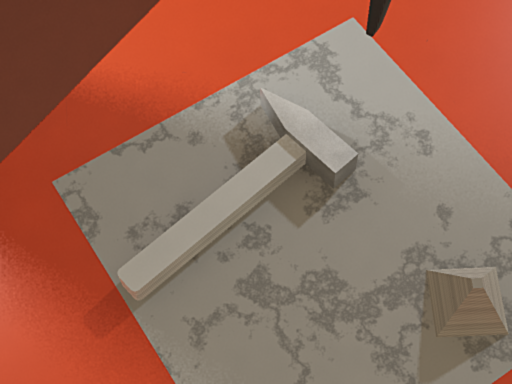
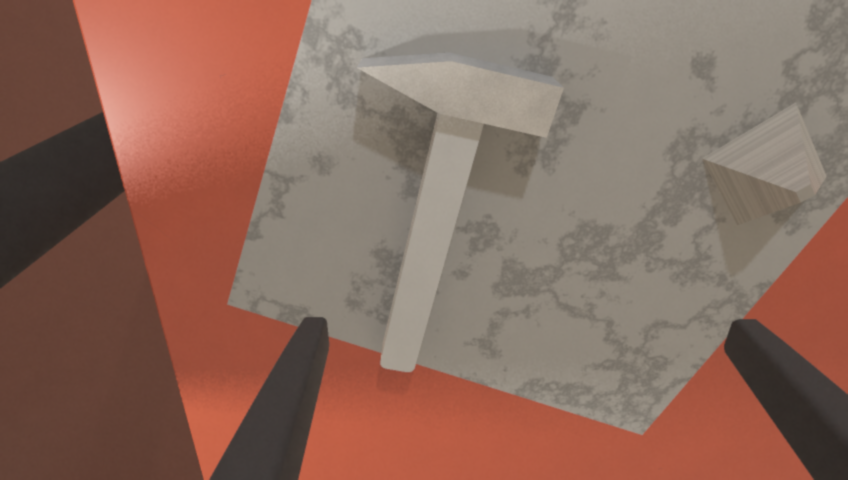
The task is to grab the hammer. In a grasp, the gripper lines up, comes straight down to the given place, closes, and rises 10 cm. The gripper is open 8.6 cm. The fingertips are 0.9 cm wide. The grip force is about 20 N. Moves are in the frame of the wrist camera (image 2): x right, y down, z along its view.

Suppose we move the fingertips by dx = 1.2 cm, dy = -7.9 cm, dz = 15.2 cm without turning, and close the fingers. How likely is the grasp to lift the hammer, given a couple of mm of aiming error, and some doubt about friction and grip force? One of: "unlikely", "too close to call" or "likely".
too close to call
